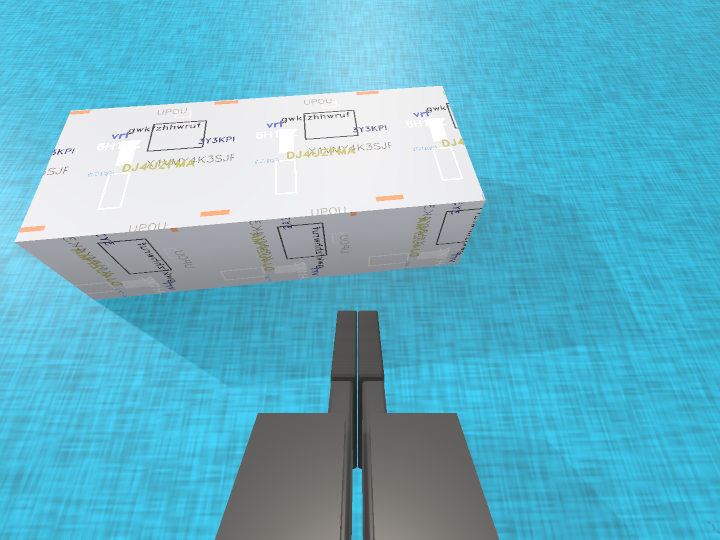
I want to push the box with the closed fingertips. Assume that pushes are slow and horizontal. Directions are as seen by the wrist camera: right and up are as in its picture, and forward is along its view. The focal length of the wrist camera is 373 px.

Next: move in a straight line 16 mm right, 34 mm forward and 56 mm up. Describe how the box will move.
It slides, and turns counterclockwise by about 25° (seen from above).

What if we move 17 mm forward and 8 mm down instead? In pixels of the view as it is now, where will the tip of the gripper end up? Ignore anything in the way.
(357, 362)

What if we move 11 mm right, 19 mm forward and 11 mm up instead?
(389, 306)
